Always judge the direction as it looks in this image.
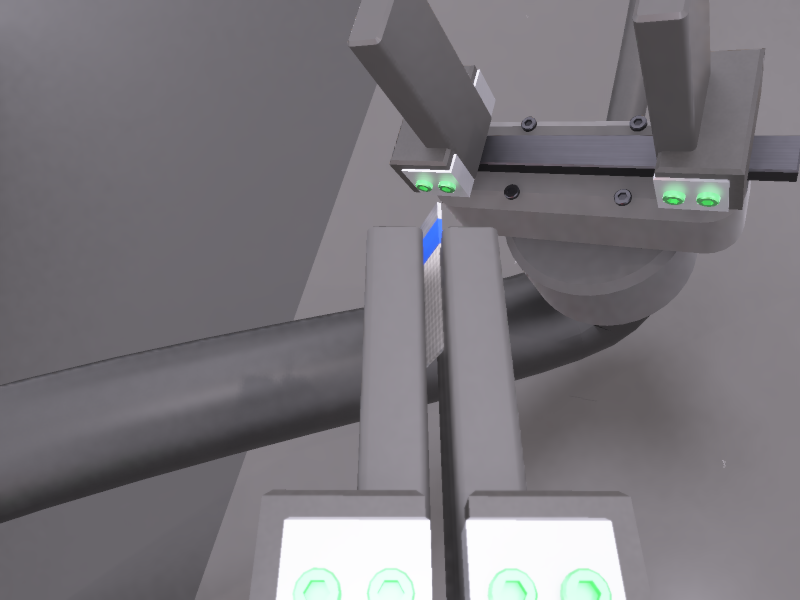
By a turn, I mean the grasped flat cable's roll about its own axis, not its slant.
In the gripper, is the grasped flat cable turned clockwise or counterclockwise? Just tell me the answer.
Clockwise
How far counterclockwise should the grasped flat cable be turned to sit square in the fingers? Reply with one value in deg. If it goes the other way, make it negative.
22
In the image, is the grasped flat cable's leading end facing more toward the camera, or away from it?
Away
